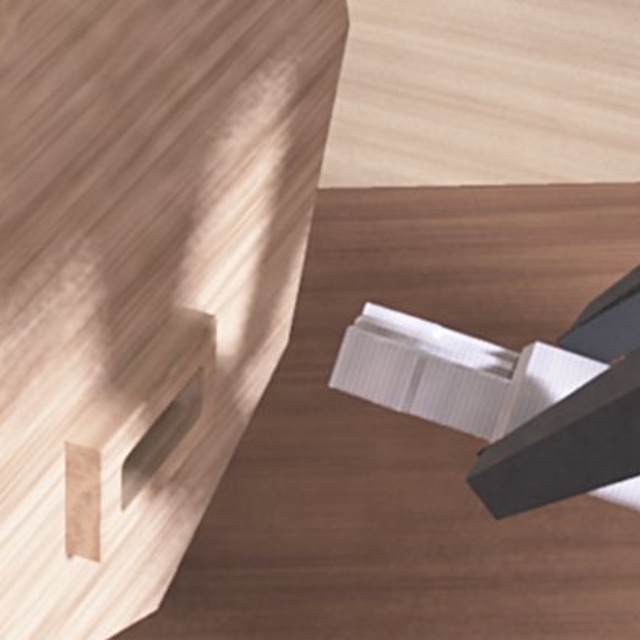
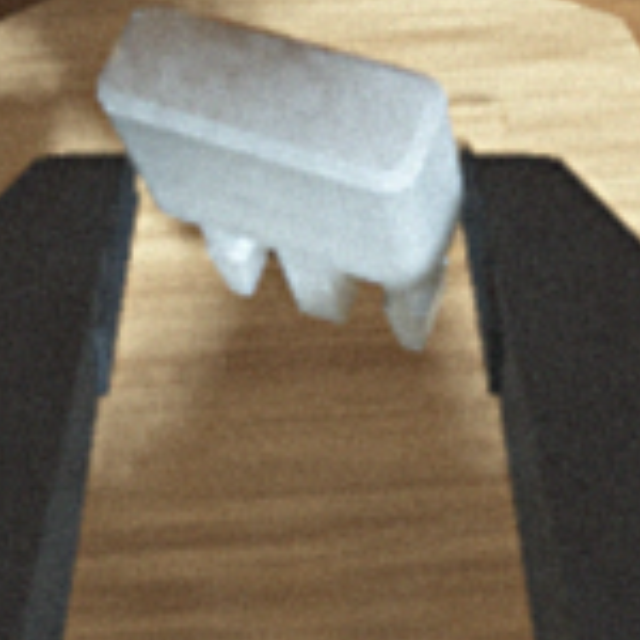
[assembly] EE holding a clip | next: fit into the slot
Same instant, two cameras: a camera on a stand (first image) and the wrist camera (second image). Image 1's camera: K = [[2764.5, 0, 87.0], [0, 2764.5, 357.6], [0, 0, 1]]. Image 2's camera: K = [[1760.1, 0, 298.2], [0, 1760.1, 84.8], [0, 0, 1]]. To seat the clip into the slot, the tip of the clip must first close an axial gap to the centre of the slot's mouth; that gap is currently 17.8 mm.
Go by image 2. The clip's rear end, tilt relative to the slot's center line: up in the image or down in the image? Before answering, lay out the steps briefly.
Tip at [337, 287]
30 mm back along its center line: [276, 116]
If it were straight, that would be at [348, 186]
The difference has a component of 73.0 px up in the image
At about 14.43 px/mm, that's 73.0 / 14.43 = 5.1 mm
Its rear end leans asin(5.1 / 30) = 10° that way, so its tip points down in the image
Final answer: Up

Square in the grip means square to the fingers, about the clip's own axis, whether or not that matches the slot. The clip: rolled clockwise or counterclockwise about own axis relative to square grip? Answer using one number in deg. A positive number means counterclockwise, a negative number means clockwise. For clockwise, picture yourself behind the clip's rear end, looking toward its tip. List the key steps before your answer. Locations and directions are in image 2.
Across its tip, its midline runs from [243, 257] to [434, 318]
Square in the fingers, that would run from [235, 293] to [441, 281]
So it's rolled about 22° clockwise
Final answer: -22

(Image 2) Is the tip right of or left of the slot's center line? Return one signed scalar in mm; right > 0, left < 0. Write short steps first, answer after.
Tip at [337, 287], slot at [370, 177]
Gap along the axis ≈ 17.8 mm
Pushed straight in, it lands at [332, 330]
Its miss has a component of 40.0 px left
Scale that way ≈ 10.8 px/mm
Offset = 40.0 / 10.8 = 3.7 mm
Final answer: -3.7

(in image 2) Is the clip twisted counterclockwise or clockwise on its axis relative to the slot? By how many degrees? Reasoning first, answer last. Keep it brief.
Across its tip, its midline runs from [243, 257] to [434, 318]
Matched to the slot, that would run from [235, 298] to [440, 276]
So it's rolled about 25° clockwise
Final answer: 25° clockwise

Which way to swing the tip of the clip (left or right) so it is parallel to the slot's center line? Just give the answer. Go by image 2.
Left

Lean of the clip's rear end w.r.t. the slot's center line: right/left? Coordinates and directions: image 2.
Left

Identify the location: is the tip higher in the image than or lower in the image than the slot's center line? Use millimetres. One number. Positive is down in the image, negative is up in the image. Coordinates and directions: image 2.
14.5

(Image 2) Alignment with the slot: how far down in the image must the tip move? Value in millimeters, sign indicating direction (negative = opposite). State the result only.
-14.5

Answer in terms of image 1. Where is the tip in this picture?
[348, 343]

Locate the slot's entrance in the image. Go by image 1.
[162, 437]

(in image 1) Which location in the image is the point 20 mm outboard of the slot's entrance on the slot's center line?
[344, 490]

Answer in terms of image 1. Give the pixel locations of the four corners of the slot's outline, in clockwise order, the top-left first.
[204, 361], [202, 414], [120, 517], [120, 462]

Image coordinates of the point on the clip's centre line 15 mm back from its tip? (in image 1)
[494, 392]

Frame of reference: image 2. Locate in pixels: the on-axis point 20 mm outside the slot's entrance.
[381, 110]

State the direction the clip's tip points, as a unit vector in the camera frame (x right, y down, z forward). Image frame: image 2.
[0.15, 0.48, 0.86]

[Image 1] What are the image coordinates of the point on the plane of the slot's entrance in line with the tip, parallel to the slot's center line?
[185, 298]
